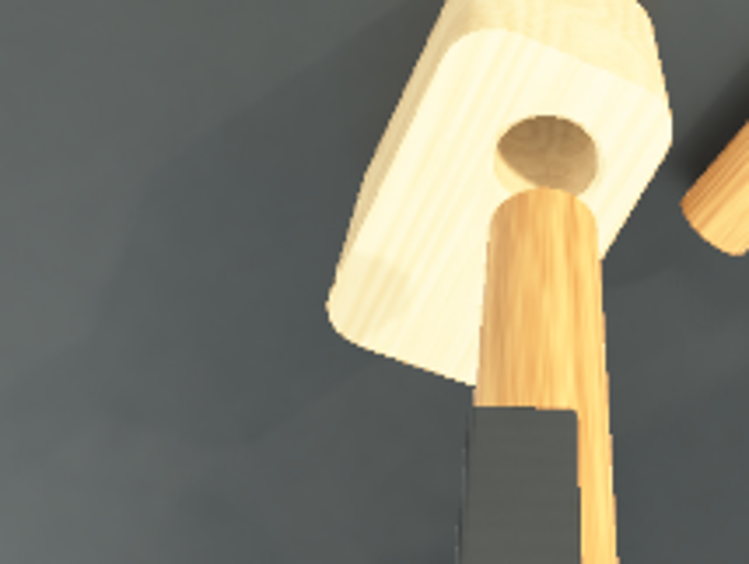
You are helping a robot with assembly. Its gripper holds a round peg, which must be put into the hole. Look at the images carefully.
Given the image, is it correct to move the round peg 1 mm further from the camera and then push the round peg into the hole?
Not yet. That move goes the wrong way. Swing the round peg's rear end 4° nearer to the camera, pivoting on its leading end. Move the round peg 1 mm nearer to the camera. Then push it straight in.
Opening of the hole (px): (545, 165)
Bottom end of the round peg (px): (543, 231)
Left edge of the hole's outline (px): (492, 164)
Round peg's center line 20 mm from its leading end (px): (542, 333)
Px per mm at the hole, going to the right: 6.4
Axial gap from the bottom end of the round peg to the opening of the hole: 17 mm
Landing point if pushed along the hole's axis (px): (543, 169)
